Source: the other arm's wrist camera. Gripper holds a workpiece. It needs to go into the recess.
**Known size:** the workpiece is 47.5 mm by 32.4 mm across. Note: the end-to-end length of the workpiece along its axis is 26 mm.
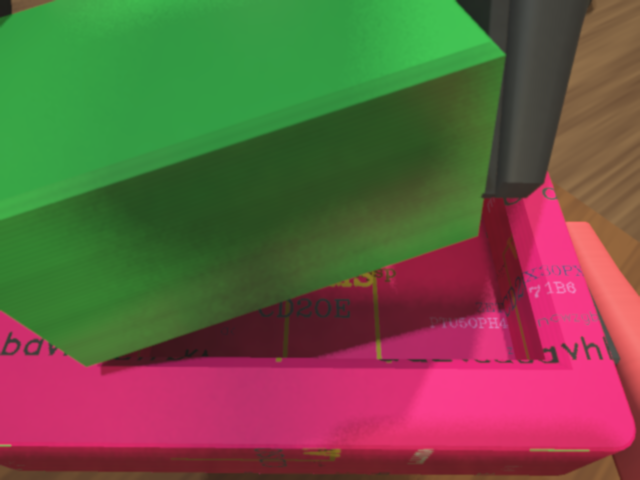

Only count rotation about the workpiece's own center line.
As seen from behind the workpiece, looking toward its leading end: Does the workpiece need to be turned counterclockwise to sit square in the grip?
No

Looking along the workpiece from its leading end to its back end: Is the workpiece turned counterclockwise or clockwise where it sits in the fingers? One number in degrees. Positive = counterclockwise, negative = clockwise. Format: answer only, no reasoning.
-15.3

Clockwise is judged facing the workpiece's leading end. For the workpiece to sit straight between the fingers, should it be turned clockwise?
No
